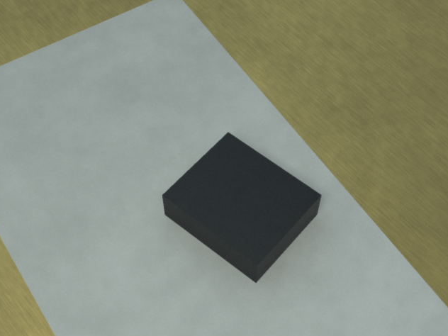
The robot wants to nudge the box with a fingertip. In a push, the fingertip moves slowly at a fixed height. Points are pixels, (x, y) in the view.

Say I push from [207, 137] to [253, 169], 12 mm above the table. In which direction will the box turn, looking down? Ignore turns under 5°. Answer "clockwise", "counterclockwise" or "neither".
clockwise
